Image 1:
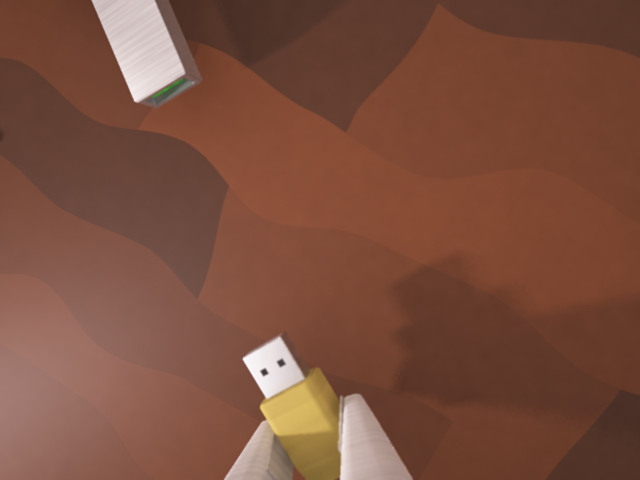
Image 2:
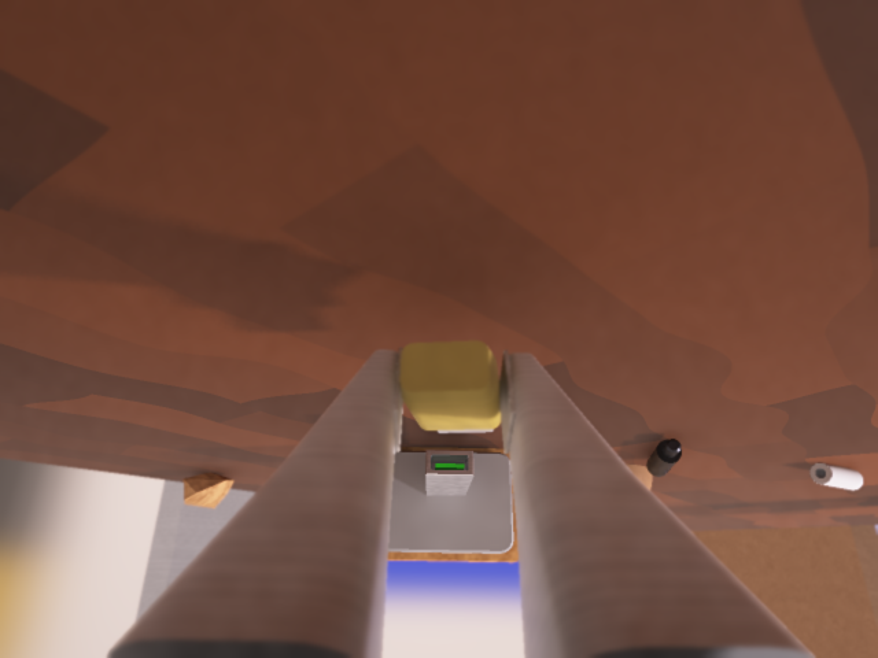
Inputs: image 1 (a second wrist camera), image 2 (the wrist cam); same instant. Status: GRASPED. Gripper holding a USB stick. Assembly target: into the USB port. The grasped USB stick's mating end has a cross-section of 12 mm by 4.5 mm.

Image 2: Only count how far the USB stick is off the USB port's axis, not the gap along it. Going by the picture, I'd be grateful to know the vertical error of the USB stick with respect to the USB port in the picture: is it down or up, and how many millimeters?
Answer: Down, 4 mm
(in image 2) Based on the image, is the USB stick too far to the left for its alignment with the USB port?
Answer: No
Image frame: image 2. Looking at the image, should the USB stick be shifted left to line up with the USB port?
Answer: Yes
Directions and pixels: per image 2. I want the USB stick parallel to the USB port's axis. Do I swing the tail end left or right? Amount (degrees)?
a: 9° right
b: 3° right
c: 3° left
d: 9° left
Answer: a
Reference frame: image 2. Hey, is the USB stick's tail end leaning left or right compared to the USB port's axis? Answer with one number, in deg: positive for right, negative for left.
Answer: -9
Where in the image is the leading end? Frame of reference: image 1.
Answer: (264,344)
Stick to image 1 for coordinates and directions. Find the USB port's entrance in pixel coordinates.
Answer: (169,92)
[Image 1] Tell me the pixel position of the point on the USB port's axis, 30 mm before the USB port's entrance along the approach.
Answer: (215,198)
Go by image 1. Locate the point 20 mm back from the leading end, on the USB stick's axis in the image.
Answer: (305,413)
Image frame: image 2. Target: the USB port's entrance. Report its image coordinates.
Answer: (449,462)
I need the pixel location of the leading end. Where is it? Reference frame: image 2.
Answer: (465,422)
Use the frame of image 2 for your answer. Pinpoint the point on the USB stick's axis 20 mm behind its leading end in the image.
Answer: (455,395)
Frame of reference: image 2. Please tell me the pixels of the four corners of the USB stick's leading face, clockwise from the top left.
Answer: (438,413), (492,412), (493,432), (438,433)
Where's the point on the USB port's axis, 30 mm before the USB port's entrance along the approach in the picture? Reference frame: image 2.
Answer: (453,442)
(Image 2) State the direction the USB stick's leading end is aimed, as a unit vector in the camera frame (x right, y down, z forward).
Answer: [0.14, 0.41, 0.90]
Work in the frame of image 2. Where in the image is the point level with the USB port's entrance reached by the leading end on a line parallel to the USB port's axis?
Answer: (453,475)
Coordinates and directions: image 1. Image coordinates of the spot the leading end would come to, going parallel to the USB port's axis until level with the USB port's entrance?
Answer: (156,90)
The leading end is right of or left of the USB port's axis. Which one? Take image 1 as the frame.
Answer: left
